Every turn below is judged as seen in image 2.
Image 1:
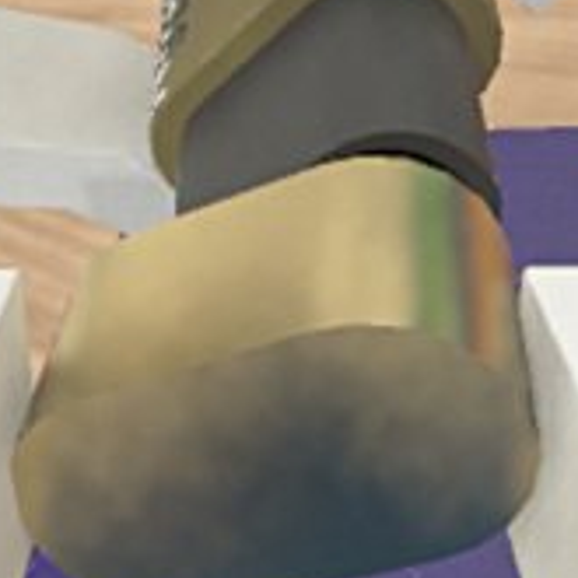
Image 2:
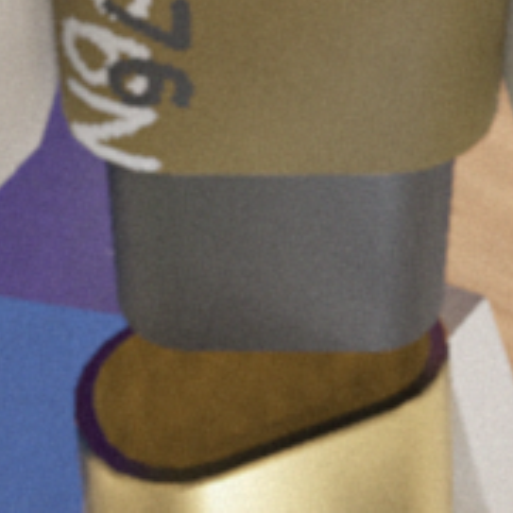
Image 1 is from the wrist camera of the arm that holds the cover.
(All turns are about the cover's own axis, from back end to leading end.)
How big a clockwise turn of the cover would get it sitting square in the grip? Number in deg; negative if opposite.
-25
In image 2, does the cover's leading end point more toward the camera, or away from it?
toward
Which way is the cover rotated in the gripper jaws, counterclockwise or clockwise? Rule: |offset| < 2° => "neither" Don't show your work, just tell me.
clockwise
